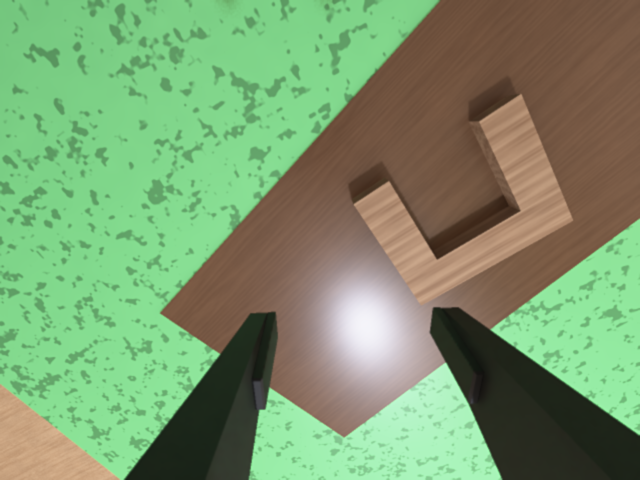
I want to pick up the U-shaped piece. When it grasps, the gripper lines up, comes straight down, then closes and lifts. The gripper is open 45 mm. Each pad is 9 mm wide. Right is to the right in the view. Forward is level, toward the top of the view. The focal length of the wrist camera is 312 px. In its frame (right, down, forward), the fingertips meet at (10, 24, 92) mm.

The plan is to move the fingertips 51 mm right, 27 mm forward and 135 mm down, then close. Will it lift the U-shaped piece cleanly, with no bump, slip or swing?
No

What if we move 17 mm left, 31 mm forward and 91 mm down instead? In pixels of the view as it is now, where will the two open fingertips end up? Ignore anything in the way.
(260, 170) and (345, 168)

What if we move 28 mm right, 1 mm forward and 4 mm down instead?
(371, 313) and (517, 309)

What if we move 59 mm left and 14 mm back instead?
(84, 363) and (232, 359)

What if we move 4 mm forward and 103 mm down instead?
(296, 213) and (371, 211)
